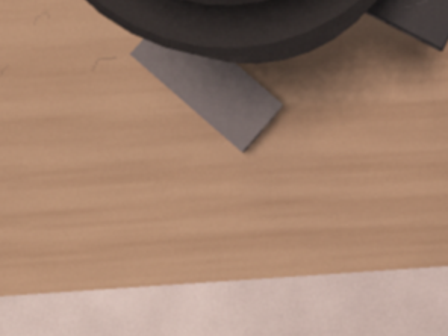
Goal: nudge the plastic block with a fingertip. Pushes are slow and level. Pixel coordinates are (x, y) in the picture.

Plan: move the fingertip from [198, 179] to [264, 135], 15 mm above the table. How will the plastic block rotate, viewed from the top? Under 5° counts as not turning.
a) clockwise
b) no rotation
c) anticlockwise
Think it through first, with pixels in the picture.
In the picture, it goes mostly right.
The center of mass is at [209, 83].
The push's line passes below the center of mass.
Pushing right, below the center of mass, turns it counterclockwise.
Answer: c
